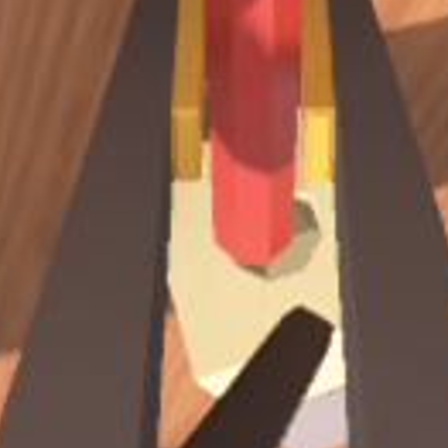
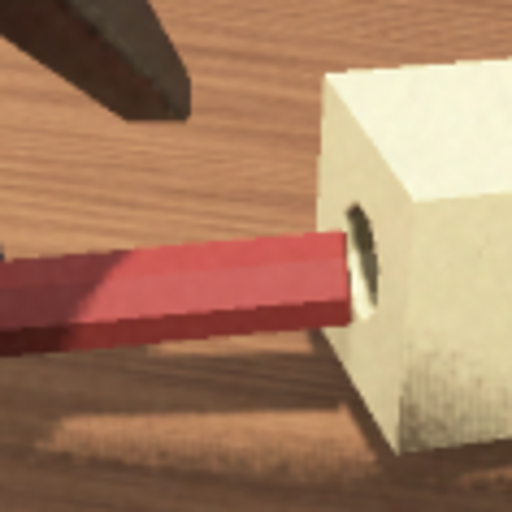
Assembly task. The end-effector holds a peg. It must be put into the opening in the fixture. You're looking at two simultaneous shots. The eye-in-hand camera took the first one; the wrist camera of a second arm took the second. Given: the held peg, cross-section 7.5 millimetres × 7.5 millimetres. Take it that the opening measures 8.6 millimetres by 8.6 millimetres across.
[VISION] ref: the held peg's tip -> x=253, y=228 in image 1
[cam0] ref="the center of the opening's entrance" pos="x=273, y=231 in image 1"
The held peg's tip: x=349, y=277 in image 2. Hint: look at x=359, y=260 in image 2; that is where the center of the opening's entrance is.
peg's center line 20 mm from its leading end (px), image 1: x=253, y=114
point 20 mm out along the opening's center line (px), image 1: x=218, y=168
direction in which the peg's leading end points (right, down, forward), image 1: [0.00, 0.56, 0.83]
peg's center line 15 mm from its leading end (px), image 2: x=154, y=294
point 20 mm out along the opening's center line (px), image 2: x=103, y=288
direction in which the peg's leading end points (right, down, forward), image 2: [0.99, -0.09, 0.09]
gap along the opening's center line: 1 mm
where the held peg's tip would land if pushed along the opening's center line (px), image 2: x=365, y=275
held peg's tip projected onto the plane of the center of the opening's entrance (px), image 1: x=256, y=232

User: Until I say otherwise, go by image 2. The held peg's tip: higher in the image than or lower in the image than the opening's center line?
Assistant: lower

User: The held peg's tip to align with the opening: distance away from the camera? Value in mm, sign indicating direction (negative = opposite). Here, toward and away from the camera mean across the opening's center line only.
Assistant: 1

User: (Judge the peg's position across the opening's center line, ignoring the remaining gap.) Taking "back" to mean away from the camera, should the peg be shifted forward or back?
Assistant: back

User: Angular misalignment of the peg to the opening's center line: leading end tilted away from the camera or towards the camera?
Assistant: towards
